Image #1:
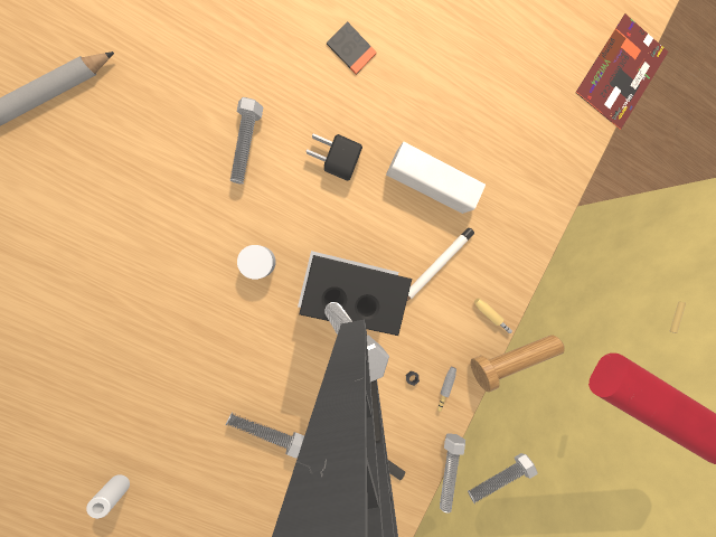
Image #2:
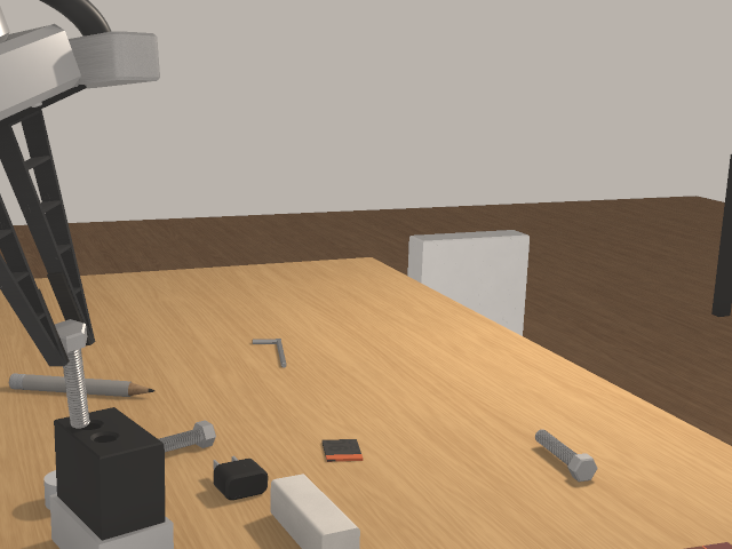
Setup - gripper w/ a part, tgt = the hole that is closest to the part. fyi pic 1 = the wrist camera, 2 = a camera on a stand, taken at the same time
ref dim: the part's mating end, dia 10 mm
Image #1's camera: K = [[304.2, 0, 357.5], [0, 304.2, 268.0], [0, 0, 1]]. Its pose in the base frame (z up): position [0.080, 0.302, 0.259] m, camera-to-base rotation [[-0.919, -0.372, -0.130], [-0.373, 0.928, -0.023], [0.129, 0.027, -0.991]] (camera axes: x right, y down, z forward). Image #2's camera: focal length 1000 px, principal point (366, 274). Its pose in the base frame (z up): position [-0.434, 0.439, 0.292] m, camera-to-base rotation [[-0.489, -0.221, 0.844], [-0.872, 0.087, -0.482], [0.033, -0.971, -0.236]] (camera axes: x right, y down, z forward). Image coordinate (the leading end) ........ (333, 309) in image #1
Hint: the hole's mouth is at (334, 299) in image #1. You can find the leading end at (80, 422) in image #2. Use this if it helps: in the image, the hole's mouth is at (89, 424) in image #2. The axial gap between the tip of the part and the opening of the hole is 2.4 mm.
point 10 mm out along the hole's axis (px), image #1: (335, 302)
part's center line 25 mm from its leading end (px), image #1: (345, 328)
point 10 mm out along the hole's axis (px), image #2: (89, 406)
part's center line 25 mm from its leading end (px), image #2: (75, 384)
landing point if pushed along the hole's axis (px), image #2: (80, 427)
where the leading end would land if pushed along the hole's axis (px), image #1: (333, 309)
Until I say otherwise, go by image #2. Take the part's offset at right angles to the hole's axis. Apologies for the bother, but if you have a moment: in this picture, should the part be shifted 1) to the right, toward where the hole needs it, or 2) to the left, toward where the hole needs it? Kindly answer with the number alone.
1
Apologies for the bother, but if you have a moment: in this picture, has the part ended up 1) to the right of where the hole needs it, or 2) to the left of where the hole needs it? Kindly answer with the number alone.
2
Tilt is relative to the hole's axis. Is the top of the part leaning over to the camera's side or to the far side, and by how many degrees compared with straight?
To the camera's side, 16 degrees.
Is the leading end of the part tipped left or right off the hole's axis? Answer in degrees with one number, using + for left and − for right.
-4
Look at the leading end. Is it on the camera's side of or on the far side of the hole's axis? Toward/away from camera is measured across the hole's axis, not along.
camera's side
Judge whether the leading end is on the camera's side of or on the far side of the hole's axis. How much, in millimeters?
2.5 mm to the camera's side
